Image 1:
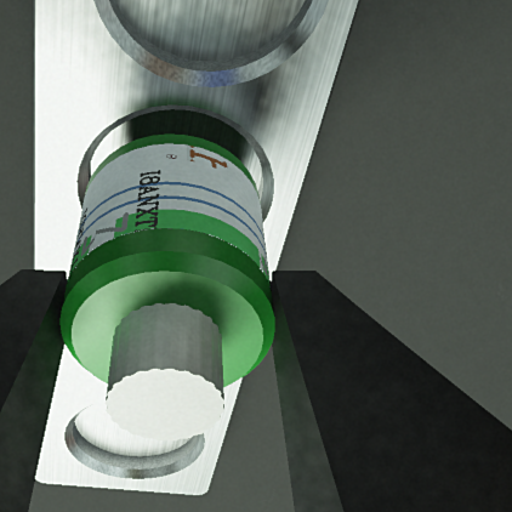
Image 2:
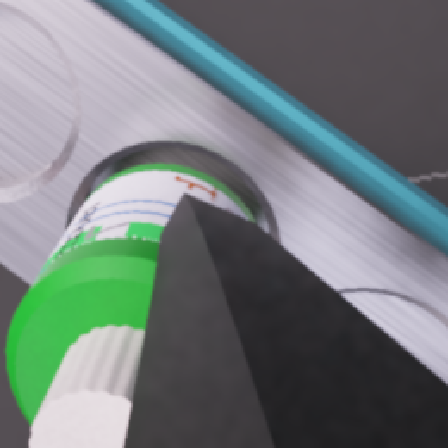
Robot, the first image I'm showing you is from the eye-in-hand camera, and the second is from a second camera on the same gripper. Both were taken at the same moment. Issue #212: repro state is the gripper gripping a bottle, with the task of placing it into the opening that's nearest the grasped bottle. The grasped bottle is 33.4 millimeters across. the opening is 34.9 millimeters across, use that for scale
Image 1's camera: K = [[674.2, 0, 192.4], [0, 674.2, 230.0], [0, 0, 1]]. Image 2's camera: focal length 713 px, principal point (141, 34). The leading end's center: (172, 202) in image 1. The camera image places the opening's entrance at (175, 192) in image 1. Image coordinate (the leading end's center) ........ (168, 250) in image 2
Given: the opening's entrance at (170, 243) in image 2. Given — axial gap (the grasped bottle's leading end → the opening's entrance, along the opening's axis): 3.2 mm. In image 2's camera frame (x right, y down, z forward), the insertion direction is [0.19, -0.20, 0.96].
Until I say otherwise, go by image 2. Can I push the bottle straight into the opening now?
No. Shift the bottle 0.5 mm further from the camera. Then slide it straight in.
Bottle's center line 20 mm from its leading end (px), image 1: (170, 273)
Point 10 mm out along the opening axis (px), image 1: (174, 224)
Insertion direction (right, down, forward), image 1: [0.00, -0.63, 0.78]
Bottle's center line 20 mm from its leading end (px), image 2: (147, 316)
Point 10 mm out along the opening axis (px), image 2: (161, 273)
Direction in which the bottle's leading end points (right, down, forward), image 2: [0.20, -0.20, 0.96]
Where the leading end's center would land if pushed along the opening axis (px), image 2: (171, 241)
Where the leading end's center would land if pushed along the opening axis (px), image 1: (173, 193)
